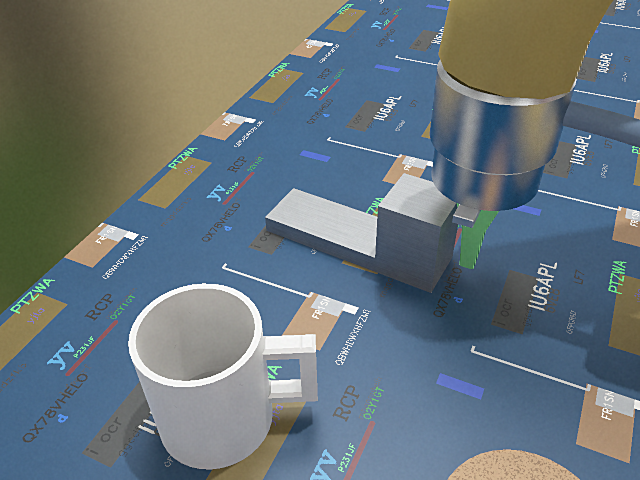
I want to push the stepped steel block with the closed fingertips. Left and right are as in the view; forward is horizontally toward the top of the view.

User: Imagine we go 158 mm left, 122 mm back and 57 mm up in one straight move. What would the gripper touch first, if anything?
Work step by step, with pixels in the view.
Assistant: Path of the gripper's tip: (467, 265) to (215, 357)
Height above the table: 15 mm to 71 mm
After 18 mm, a finger hits the stepped steel block at (447, 215).
Answer: The stepped steel block
